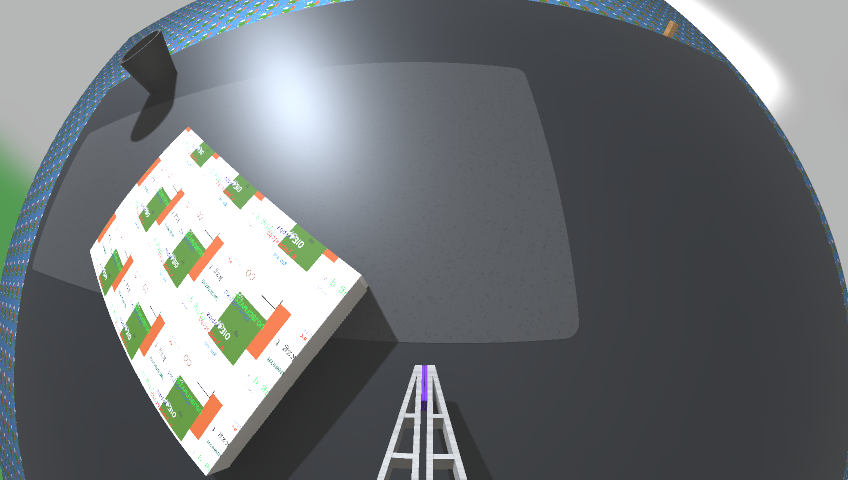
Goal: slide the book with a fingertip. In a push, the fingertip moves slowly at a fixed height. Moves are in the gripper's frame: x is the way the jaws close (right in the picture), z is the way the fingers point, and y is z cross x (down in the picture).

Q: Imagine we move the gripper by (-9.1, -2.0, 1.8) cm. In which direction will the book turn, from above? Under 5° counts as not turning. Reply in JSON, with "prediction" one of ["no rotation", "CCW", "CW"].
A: {"prediction": "no rotation"}

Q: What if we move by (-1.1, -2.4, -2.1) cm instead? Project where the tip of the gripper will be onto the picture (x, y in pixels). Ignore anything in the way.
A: (393, 360)

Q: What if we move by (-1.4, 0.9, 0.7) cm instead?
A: (396, 372)

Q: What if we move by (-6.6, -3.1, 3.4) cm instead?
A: (301, 274)

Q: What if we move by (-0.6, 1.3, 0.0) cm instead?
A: (411, 389)
